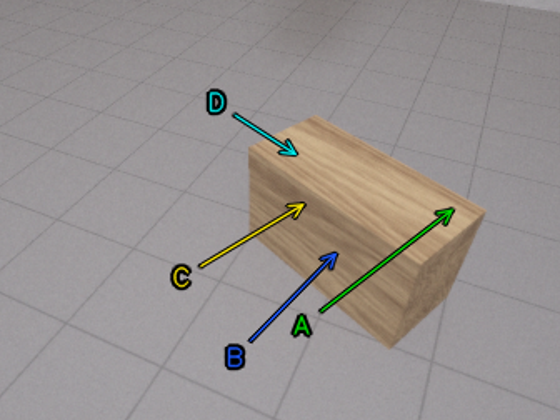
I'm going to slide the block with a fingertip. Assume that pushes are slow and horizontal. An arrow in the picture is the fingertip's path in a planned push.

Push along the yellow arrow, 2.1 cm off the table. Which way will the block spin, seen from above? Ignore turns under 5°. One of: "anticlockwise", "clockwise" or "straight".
clockwise
